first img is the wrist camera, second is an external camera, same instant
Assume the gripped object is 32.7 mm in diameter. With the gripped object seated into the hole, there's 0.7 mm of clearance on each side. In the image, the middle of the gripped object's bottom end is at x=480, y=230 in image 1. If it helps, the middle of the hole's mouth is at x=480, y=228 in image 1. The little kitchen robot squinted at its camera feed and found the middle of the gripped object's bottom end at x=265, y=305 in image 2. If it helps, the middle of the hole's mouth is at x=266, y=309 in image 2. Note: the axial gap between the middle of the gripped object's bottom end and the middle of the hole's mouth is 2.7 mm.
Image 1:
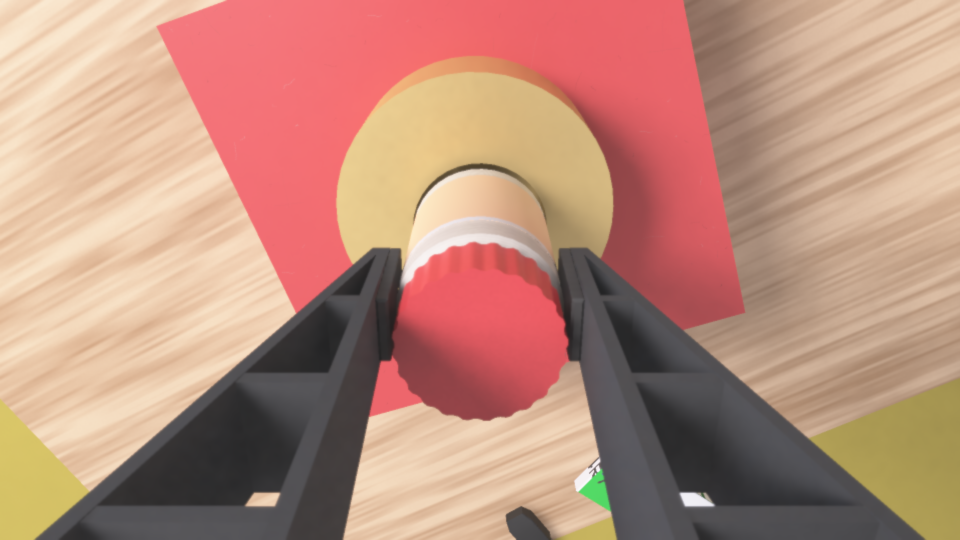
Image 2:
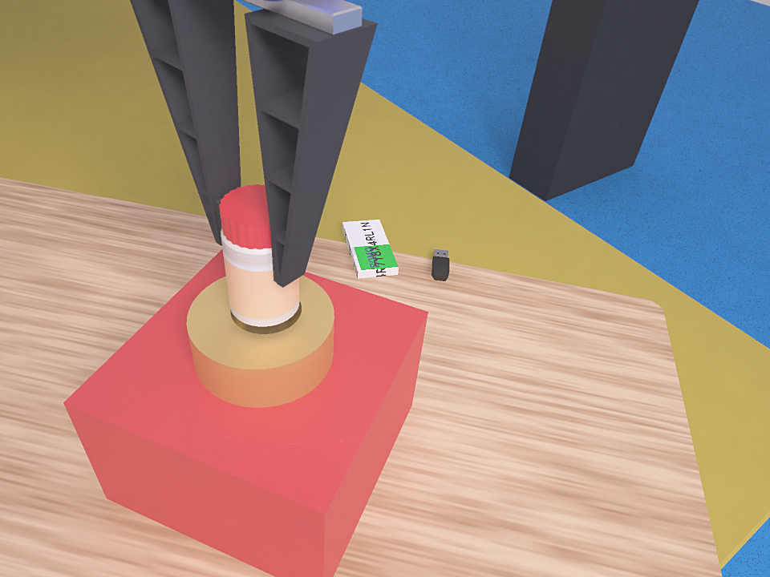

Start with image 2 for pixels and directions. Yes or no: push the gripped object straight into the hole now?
Yes. It's lined up and straight, so guide it straight in.
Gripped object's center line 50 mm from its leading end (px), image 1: x=480, y=326
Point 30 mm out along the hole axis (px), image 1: x=480, y=277
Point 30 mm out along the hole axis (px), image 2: x=262, y=261
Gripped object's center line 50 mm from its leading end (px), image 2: x=258, y=220
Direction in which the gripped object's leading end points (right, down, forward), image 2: [-0.08, 0.75, 0.66]
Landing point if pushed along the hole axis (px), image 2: x=265, y=309
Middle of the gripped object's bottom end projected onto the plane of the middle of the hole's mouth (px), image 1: x=480, y=226
